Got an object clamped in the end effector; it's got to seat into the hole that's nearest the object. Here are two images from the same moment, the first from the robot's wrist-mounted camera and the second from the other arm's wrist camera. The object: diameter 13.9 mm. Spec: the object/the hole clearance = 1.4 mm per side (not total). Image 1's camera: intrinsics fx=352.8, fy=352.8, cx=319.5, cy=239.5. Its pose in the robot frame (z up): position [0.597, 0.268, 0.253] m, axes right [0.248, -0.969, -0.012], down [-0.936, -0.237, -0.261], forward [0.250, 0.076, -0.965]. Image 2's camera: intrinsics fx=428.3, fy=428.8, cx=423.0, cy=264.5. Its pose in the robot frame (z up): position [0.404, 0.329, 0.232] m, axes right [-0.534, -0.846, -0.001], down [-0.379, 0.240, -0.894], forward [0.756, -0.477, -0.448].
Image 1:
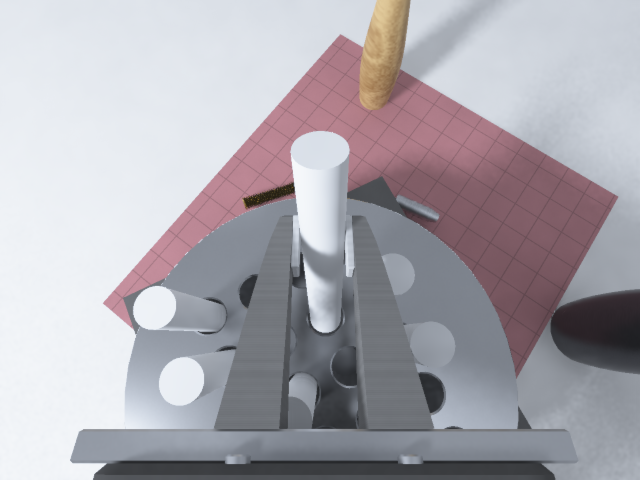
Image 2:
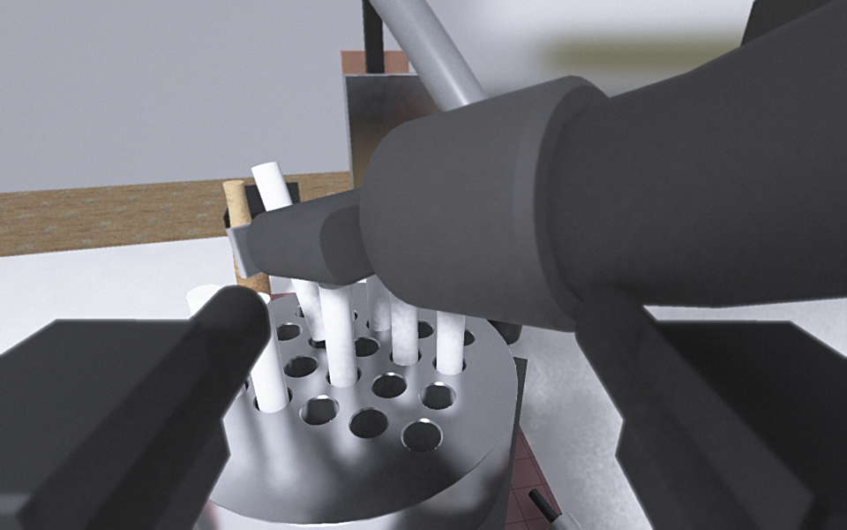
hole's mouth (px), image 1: (325, 316)
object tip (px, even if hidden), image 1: (325, 319)
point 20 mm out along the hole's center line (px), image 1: (325, 314)
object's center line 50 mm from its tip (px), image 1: (323, 260)
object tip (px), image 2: (324, 336)
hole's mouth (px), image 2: (324, 338)
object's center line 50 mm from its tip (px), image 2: (295, 253)
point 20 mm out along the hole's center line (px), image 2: (320, 309)
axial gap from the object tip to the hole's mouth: 2.4 mm
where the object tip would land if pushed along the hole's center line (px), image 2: (325, 339)
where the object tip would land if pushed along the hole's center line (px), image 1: (325, 319)
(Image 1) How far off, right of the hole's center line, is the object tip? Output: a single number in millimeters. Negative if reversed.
0.0
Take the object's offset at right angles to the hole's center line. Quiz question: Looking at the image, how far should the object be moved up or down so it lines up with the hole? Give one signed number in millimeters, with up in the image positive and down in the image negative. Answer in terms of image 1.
+1.2 mm
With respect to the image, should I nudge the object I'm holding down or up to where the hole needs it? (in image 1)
up
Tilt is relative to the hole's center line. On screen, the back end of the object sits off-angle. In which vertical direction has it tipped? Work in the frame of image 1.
Up
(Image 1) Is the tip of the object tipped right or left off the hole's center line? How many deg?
right, 1°
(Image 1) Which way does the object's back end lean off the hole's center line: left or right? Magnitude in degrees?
left, 1°
